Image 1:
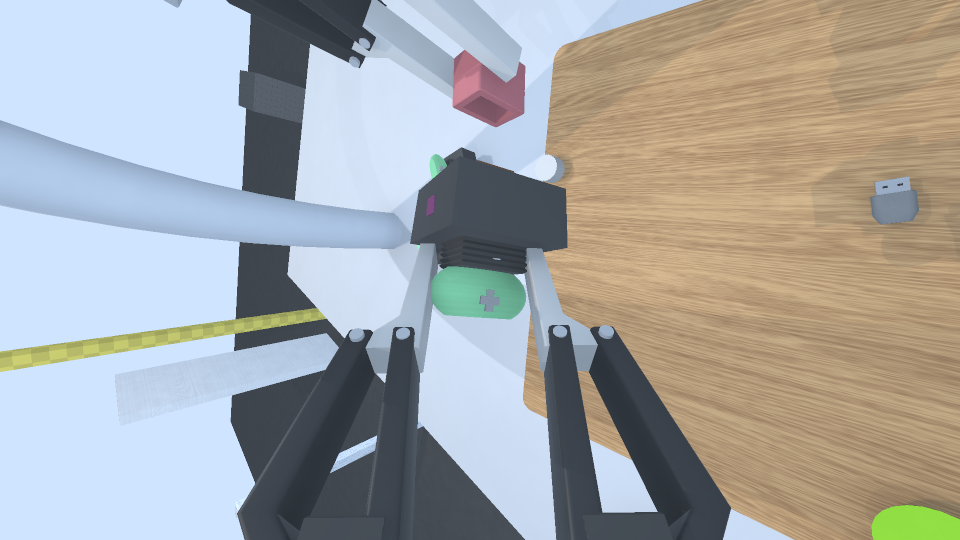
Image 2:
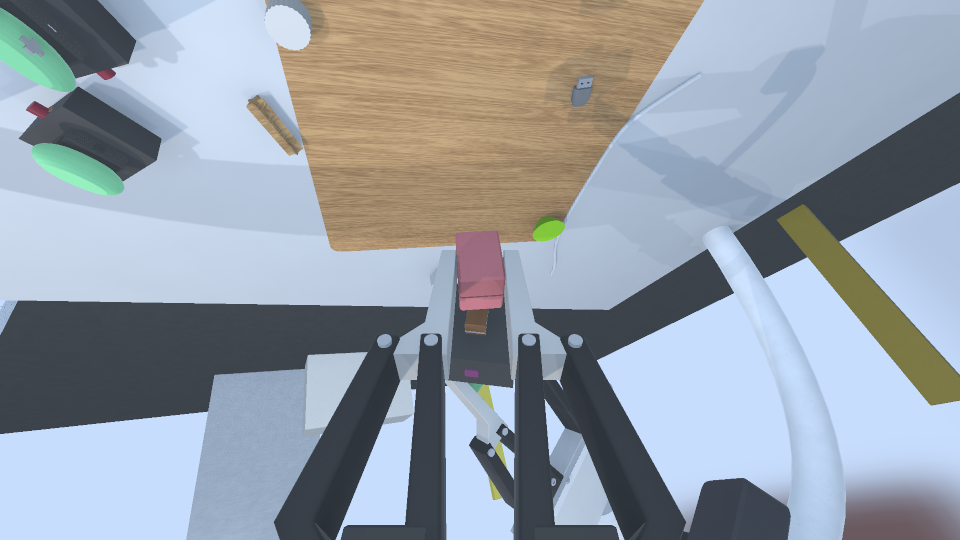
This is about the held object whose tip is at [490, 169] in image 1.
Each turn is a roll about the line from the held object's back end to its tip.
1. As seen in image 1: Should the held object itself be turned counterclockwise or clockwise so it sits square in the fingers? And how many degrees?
29 degrees counterclockwise

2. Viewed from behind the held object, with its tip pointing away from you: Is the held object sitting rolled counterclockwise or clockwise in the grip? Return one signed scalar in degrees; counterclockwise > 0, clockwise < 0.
-29

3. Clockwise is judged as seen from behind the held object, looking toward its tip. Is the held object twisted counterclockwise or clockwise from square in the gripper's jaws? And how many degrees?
29 degrees clockwise

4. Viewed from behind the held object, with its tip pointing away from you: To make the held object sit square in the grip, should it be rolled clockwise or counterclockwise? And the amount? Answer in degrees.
29 degrees counterclockwise

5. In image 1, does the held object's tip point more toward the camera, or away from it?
away
